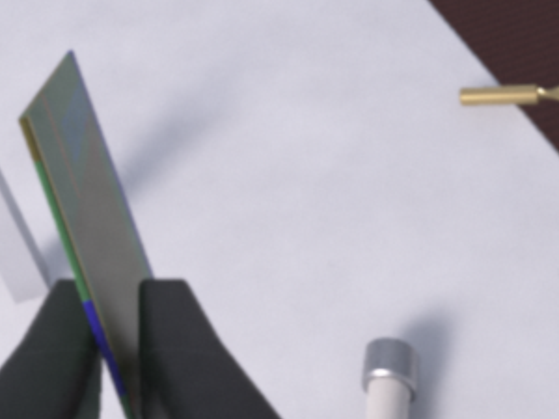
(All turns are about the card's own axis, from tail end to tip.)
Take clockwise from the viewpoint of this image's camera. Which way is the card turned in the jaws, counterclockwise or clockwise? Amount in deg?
Counterclockwise, 20 deg

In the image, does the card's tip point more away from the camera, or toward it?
Away

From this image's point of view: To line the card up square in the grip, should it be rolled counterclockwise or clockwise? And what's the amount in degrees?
Clockwise, 20 deg

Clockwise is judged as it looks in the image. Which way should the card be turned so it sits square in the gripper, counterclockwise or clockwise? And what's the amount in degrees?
Clockwise, 20 deg

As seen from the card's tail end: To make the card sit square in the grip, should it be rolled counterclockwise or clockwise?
Clockwise
